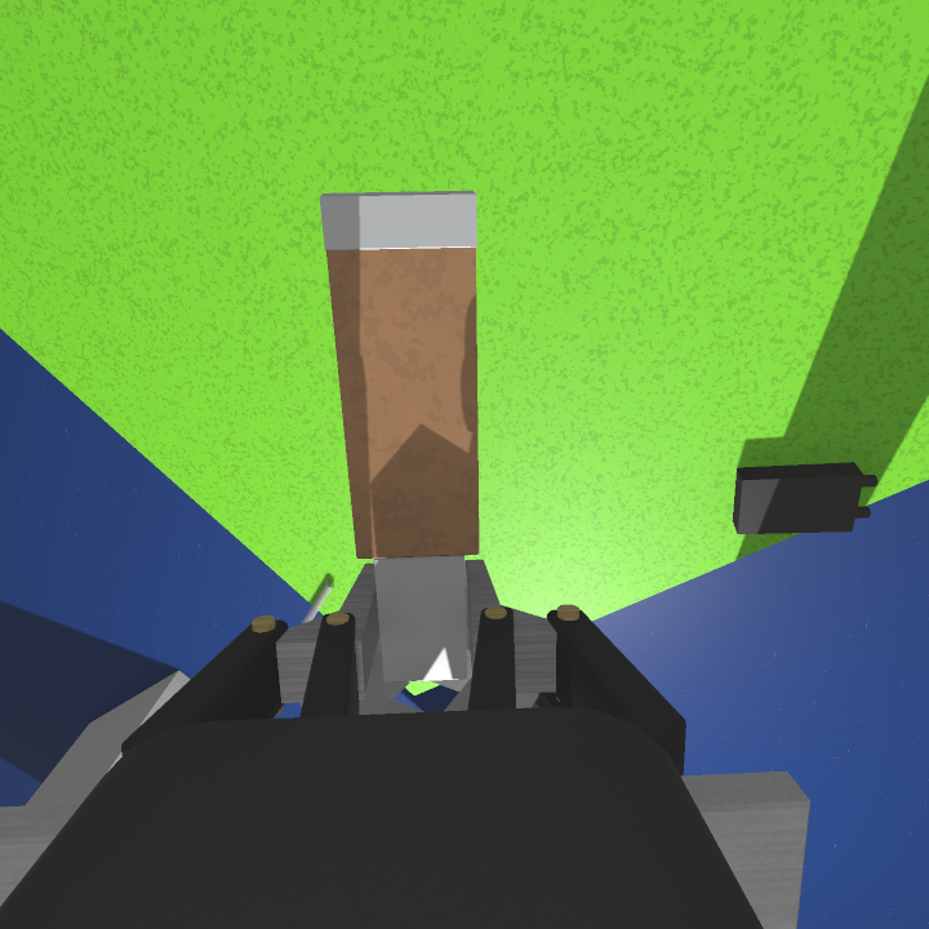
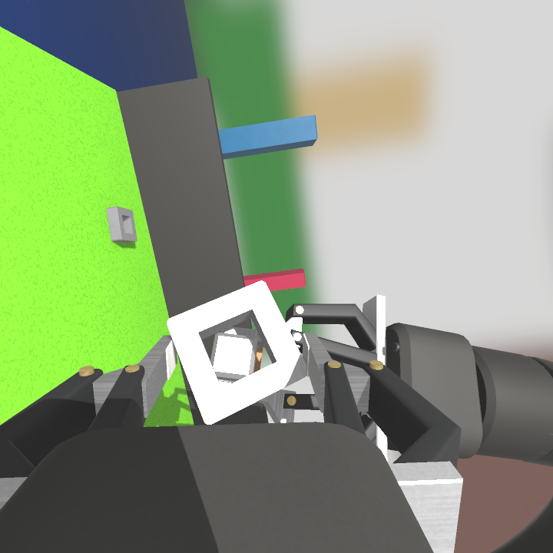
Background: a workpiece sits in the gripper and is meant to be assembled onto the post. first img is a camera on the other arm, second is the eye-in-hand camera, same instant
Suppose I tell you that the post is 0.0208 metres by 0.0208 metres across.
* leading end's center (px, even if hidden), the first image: [424, 669]
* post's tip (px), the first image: [427, 658]
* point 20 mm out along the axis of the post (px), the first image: [430, 716]
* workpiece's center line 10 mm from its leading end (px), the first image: [426, 700]
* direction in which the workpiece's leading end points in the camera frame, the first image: [-0.04, -0.94, -0.33]
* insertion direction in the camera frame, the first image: [-0.02, -0.93, -0.37]
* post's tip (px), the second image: [233, 355]
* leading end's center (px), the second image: [237, 352]
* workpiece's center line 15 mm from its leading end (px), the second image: [237, 347]
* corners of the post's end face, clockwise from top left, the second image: [218, 335], [253, 339], [248, 375], [212, 370]
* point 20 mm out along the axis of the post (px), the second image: [230, 346]
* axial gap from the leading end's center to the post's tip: 2.0 mm
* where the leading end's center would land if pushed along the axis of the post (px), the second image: [237, 353]
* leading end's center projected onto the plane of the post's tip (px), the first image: [423, 663]
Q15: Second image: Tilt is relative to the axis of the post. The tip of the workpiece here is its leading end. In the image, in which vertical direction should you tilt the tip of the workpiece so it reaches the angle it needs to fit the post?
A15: Down
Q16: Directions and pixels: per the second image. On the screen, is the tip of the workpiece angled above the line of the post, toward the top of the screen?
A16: Yes
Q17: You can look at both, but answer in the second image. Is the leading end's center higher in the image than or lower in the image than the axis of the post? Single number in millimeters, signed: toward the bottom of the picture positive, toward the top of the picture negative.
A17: -0.6
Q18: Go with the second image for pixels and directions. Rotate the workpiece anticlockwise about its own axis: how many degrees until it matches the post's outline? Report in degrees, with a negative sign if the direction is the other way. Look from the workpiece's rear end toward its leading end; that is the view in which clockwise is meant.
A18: -32
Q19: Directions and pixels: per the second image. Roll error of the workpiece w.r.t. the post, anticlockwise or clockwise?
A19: anticlockwise
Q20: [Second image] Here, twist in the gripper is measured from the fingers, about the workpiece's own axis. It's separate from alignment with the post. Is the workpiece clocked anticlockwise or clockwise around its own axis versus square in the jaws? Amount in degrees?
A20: anticlockwise, 24°
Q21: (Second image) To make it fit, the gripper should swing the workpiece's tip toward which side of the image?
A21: Right
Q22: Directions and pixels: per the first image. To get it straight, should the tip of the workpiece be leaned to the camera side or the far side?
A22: Lean it 2° to the camera side.
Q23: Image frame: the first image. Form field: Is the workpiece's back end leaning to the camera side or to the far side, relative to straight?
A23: The back end leans 2° to the camera side.
